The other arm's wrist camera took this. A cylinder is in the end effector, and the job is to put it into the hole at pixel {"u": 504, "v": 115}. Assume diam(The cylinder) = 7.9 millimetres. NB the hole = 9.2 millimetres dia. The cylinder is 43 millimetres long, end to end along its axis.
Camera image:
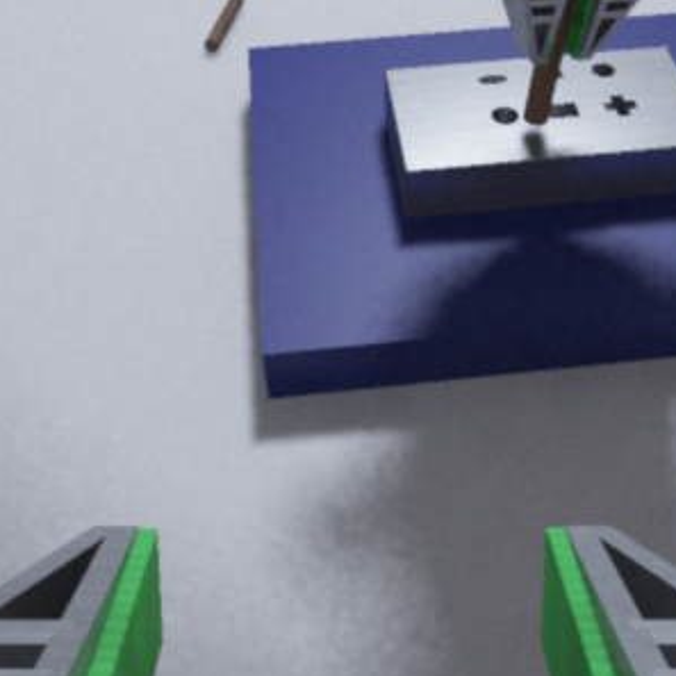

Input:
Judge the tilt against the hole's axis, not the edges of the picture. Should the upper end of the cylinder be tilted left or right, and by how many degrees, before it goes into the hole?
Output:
Left, 5 degrees
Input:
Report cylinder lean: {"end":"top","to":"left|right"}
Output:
{"end":"top","to":"right"}
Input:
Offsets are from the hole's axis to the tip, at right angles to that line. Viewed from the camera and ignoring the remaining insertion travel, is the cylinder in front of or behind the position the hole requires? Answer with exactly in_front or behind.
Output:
in_front
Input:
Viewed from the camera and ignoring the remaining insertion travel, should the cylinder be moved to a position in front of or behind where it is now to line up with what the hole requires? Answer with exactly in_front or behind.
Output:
behind
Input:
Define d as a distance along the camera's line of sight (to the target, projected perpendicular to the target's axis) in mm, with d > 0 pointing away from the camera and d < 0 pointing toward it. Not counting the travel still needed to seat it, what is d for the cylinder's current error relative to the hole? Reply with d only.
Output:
-5.7
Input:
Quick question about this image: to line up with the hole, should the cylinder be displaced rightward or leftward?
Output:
It should be displaced leftward.
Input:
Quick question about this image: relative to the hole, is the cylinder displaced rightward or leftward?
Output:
It's displaced rightward.
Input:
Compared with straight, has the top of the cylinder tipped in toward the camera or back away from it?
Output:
It has tipped 9 degrees back away from the camera.
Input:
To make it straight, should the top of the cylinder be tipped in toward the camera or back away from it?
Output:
It should be tipped 9 degrees in toward the camera.
